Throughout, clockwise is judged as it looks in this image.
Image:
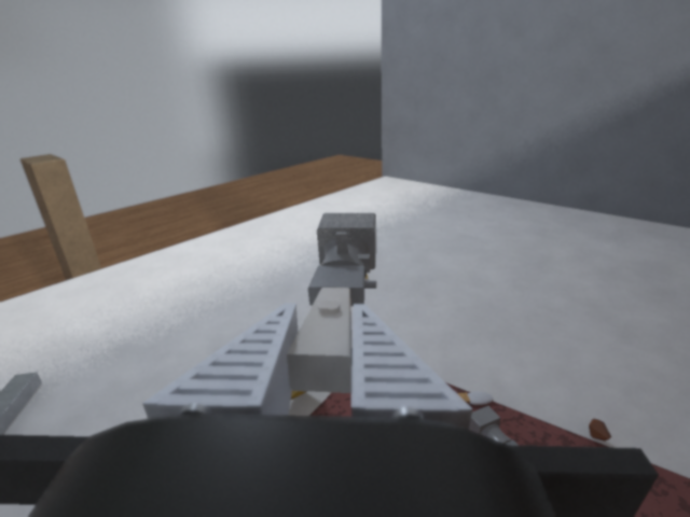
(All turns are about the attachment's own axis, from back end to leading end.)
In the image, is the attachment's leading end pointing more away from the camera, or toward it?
away
